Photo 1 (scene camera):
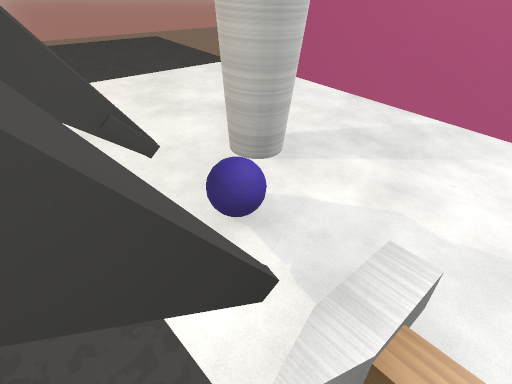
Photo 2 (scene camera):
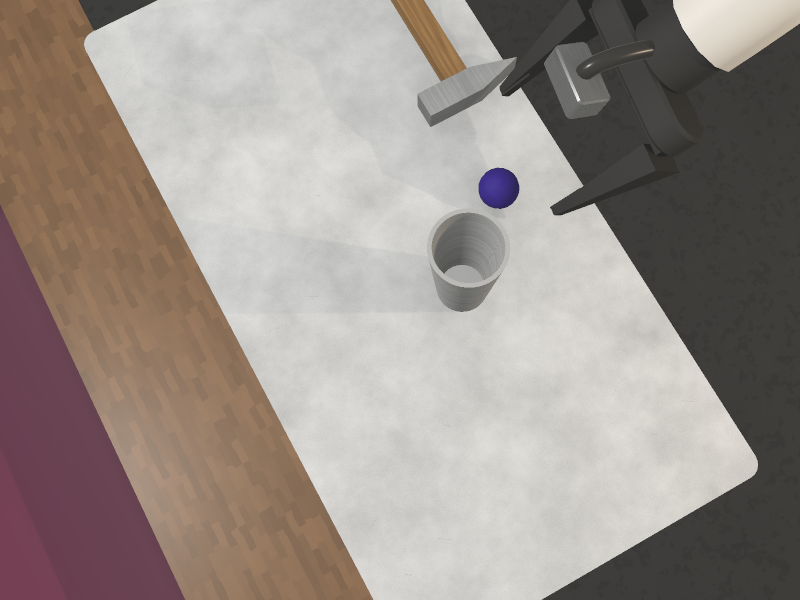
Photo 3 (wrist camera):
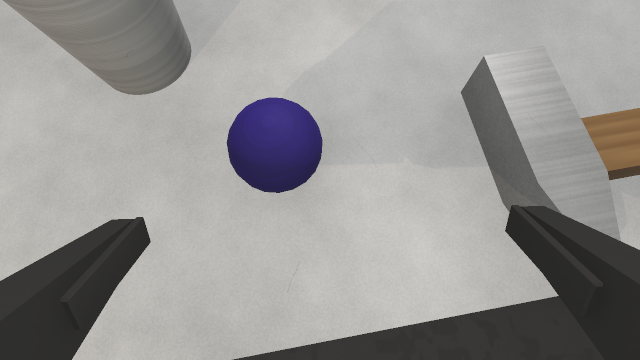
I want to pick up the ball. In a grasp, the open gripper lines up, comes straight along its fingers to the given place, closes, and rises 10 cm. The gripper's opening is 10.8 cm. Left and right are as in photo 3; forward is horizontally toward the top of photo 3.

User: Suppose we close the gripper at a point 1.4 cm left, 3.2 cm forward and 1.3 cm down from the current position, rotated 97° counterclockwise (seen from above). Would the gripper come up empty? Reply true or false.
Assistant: false
